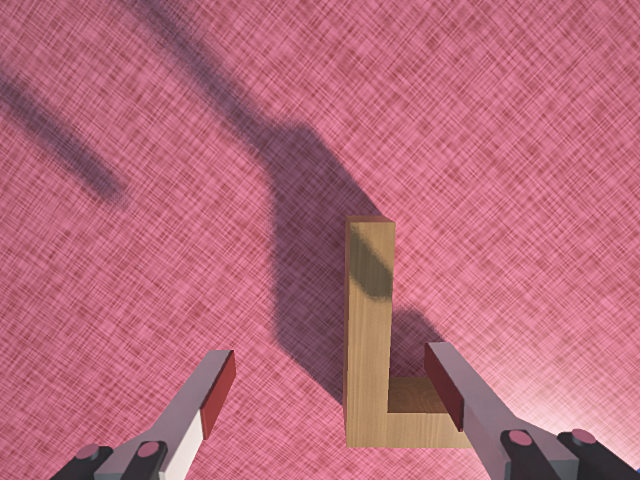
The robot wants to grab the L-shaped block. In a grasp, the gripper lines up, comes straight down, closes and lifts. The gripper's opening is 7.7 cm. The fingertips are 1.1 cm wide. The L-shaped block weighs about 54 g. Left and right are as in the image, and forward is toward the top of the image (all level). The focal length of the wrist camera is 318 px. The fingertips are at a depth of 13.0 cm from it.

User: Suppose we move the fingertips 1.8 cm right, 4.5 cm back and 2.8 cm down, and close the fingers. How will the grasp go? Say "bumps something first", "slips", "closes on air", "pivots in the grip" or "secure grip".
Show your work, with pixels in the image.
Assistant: Open fingertips: [289, 411] and [437, 406]
Their height above the table: 1.5 cm
Way in: a finger hits the L-shaped block at [449, 415].
Answer: bumps something first
